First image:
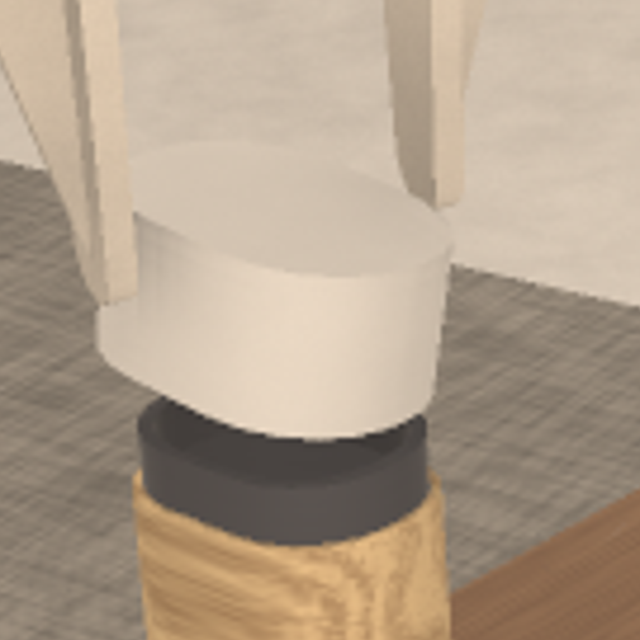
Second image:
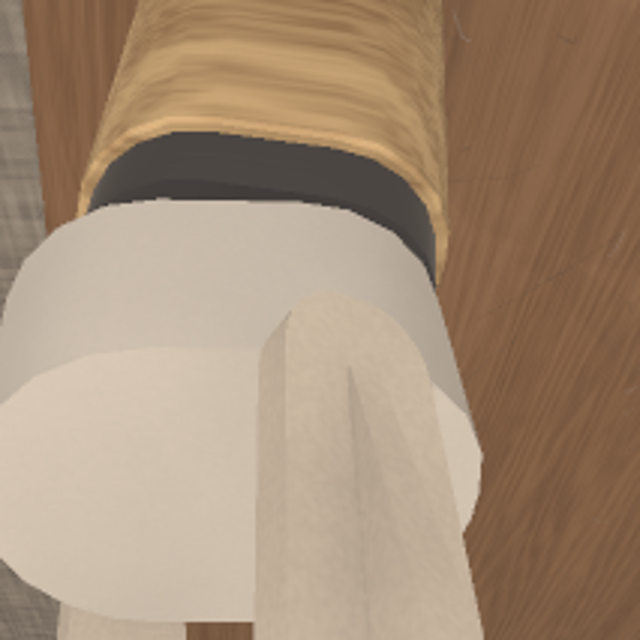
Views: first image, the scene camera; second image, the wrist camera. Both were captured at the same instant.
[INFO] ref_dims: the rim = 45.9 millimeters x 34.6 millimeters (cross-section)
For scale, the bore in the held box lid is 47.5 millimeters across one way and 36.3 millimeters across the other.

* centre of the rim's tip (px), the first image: (281, 425)
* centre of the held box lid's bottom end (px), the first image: (263, 365)
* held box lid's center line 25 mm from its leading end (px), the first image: (281, 213)
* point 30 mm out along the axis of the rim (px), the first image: (266, 244)
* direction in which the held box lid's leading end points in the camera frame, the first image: [-0.11, 0.91, 0.40]
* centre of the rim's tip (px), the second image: (252, 301)
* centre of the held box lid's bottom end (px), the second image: (223, 351)
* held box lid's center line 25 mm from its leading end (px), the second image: (228, 497)
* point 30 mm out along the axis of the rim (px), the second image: (227, 485)
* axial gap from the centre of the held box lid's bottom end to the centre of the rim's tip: 9 mm
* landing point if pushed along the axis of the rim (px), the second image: (231, 299)
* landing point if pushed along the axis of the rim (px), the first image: (267, 421)

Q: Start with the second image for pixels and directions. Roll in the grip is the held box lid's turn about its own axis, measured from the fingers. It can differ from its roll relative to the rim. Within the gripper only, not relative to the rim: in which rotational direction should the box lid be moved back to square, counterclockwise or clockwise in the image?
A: Clockwise

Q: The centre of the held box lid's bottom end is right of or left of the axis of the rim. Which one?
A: left

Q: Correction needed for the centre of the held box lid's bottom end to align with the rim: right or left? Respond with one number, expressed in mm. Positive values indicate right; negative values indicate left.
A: 3

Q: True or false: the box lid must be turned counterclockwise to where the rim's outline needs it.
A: False

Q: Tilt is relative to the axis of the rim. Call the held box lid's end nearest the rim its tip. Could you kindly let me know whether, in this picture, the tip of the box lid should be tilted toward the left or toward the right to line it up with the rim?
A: The tip should be tilted toward the right.

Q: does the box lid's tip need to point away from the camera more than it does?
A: no

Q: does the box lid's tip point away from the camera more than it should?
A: yes
